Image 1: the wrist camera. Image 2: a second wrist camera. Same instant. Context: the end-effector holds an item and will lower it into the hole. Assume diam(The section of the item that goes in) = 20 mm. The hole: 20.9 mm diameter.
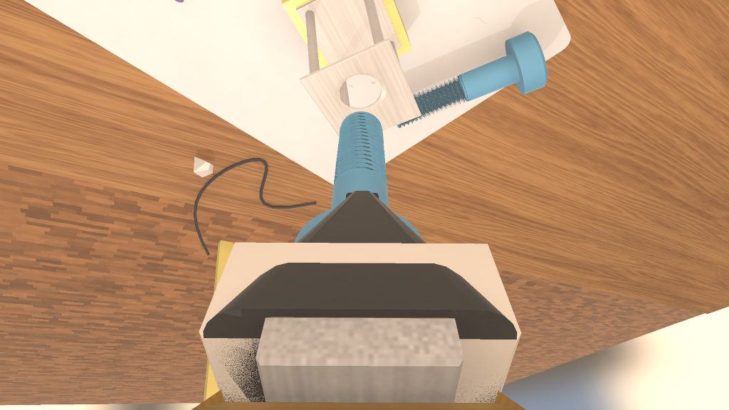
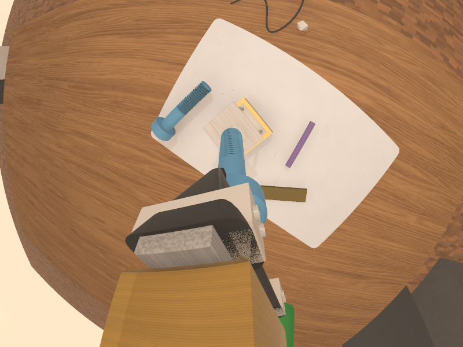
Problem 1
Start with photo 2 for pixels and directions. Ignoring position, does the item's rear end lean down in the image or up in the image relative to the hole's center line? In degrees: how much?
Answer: down, 17°
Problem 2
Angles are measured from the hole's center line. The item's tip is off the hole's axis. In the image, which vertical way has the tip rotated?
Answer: Up
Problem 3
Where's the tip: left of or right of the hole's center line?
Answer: right
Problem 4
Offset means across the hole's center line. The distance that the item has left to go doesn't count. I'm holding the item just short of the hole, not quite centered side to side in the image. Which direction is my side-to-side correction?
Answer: Leftward.
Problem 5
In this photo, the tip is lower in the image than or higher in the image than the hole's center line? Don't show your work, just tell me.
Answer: higher
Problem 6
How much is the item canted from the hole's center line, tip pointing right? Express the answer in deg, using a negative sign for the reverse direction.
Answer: -12
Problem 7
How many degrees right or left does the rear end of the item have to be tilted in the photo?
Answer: 12° left.
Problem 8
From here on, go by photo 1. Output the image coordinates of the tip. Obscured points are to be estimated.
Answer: (361, 130)
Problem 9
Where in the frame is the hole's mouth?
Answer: (360, 93)
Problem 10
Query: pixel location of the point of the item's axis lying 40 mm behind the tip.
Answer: (360, 175)
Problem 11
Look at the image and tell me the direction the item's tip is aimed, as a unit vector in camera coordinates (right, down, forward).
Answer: [0.00, -0.57, 0.82]
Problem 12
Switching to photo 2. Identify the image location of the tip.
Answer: (231, 136)
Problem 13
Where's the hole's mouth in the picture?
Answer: (234, 135)
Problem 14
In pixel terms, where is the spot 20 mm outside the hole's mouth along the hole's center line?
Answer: (230, 138)
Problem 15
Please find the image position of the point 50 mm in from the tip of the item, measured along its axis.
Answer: (231, 165)
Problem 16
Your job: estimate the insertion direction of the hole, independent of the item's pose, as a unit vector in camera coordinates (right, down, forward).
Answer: [0.22, -0.30, 0.93]
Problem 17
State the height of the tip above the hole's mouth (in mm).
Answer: 24.1 mm
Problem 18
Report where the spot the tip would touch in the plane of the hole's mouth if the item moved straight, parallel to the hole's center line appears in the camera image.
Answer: (236, 134)
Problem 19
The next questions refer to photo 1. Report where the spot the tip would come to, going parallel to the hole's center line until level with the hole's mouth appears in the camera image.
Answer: (355, 96)
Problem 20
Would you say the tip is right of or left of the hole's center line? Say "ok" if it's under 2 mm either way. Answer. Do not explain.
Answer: left
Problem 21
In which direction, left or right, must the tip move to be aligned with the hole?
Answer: right
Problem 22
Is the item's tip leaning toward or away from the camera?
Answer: It's leaning away from the camera.
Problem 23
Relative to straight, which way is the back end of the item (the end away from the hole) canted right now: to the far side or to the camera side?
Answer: Camera side
